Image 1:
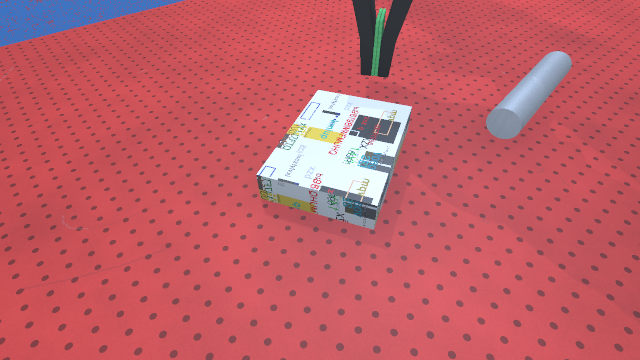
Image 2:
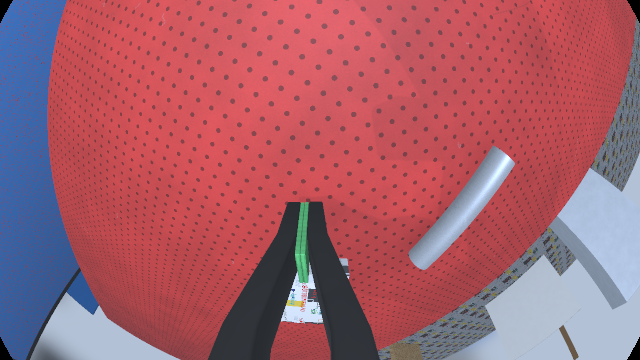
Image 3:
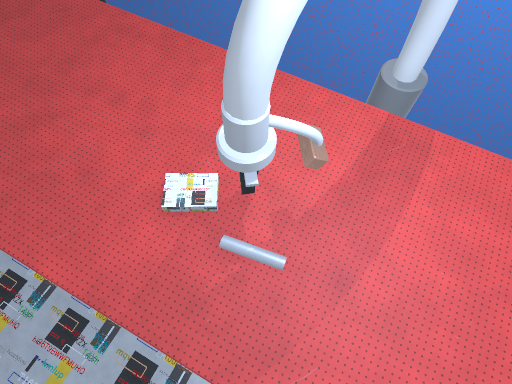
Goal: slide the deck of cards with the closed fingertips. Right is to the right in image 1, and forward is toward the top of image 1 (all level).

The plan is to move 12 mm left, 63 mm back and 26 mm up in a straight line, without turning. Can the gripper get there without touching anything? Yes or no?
Yes
